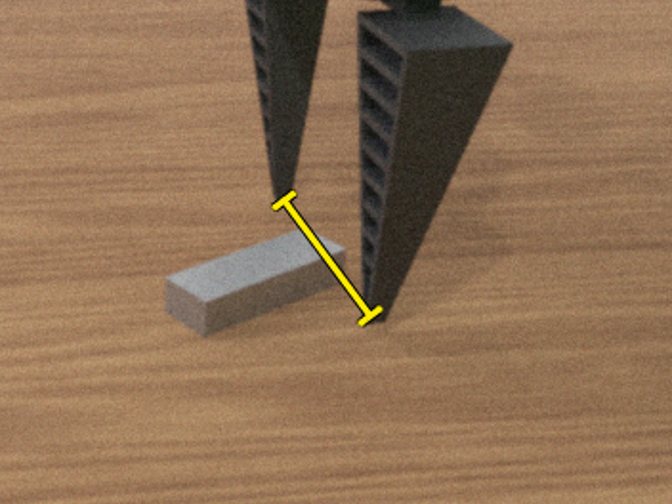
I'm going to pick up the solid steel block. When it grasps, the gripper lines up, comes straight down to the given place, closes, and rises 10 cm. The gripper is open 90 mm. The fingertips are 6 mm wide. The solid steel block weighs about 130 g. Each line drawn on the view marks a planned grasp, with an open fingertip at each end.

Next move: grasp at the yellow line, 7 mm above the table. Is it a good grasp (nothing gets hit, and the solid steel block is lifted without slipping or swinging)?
No
